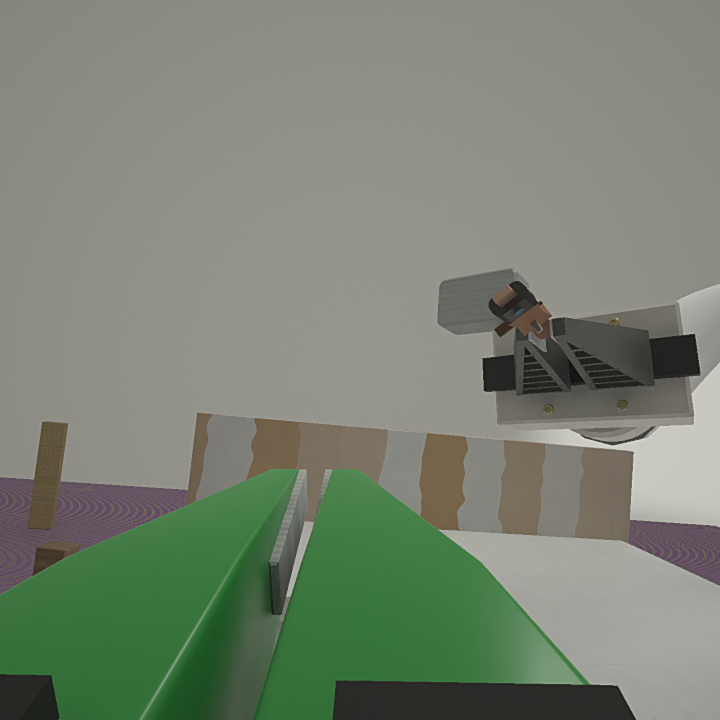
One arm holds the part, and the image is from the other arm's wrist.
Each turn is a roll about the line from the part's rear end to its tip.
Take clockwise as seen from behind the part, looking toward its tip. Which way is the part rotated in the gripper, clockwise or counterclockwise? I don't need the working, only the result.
Clockwise

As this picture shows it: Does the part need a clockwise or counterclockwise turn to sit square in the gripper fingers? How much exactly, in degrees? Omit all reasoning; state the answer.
Clockwise, 30 degrees

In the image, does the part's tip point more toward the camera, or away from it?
Toward
